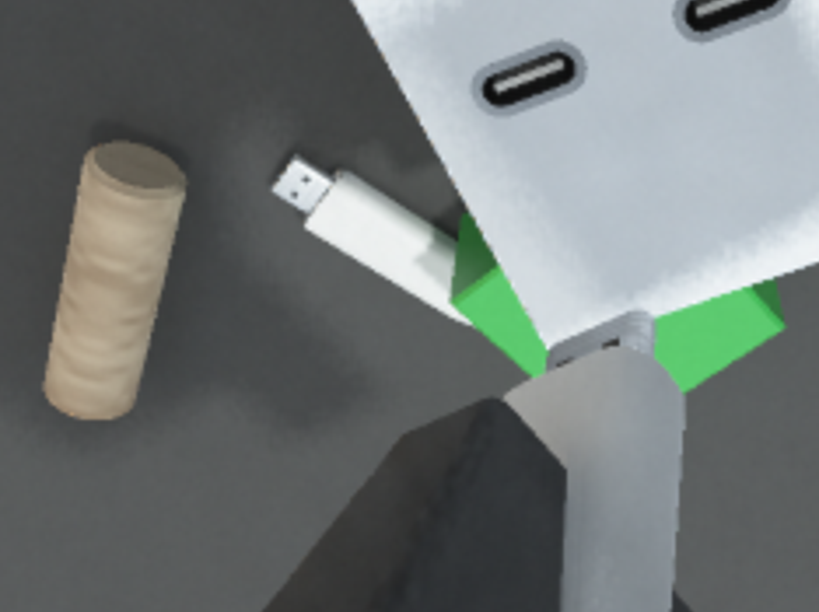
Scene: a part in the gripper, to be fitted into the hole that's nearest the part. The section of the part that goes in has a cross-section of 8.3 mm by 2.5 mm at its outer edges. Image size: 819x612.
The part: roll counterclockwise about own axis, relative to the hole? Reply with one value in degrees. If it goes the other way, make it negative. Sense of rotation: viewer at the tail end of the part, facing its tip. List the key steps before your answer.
Across its tip, its midline runs from (552, 360) to (654, 315)
Matched to the hole, that would run from (547, 353) to (658, 323)
So it's rolled about 9° counterclockwise
Final answer: 9
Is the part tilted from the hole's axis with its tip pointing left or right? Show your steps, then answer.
Tip at (602, 338)
20 mm back along its center line: (567, 556)
If it were straight, that would be at (606, 548)
The difference has a component of 38.1 px left
At about 18.14 px/mm, that's 38.1 / 18.14 = 2.1 mm
Its tail end leans asin(2.1 / 20) = 6° that way, so its tip points right
Final answer: Right
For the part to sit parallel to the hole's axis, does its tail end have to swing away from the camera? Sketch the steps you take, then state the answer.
If it were straight, the part would be seen about 35° from end-on
It's seen about 38° from end-on
Its tail end leans 38 - 35 = 3° away from the camera, so its tip points towards the camera
Final answer: No
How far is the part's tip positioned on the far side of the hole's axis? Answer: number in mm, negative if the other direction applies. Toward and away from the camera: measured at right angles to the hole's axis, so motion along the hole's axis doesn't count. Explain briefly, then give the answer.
Tip at (602, 338), hole at (528, 79)
Gap along the axis ≈ 38.0 mm
Pushed straight in, it lands at (597, 97)
Its miss has a component of 13.2 px away from the camera
Scale that way ≈ 10.43 px/mm
Offset = 13.2 / 10.43 = 1.3 mm
Final answer: 1.3
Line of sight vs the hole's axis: 24°
